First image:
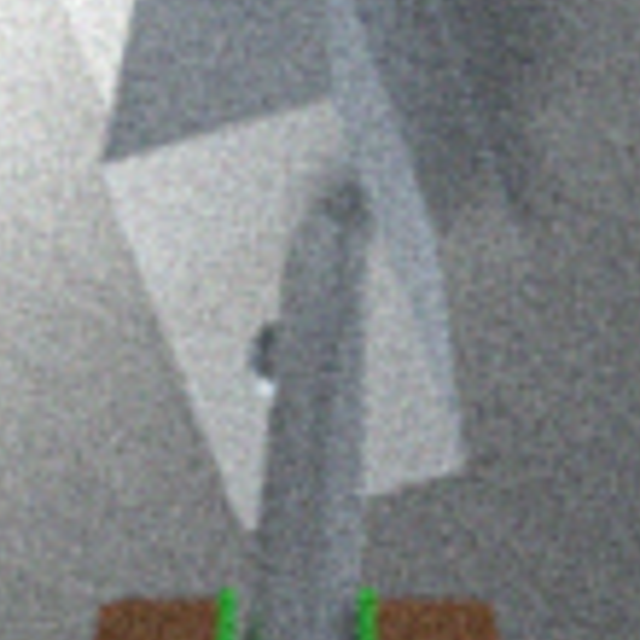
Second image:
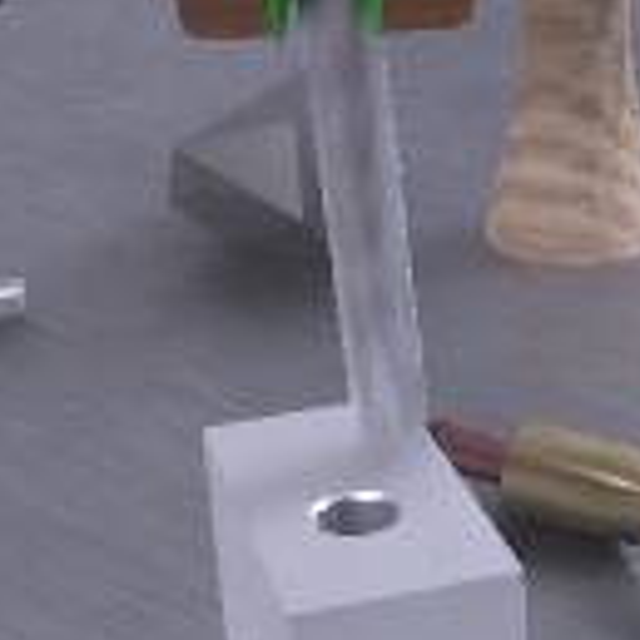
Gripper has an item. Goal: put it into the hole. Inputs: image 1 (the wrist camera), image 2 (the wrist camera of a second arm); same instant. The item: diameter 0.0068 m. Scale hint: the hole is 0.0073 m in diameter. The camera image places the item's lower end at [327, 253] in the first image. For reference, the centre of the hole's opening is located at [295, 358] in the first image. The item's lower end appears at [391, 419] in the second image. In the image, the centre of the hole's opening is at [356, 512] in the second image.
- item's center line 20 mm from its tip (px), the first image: [316, 423]
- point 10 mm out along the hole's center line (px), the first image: [295, 441]
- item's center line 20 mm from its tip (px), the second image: [364, 211]
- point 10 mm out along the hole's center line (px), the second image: [348, 408]
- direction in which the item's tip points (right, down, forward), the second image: [0.12, 0.87, 0.48]
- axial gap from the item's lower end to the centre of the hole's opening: 3 mm
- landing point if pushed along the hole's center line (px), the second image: [393, 449]
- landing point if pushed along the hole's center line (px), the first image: [327, 231]
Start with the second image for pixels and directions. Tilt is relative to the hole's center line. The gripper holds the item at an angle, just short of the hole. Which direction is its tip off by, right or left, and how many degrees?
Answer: Right, 3 degrees
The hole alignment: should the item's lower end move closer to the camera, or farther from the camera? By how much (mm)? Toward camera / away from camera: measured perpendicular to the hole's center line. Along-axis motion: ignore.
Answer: 12 mm closer
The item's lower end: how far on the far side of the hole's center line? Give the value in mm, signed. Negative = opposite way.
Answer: 12
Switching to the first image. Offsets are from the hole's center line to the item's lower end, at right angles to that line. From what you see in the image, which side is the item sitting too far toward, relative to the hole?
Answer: The right
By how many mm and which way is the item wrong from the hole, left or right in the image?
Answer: 3 mm right
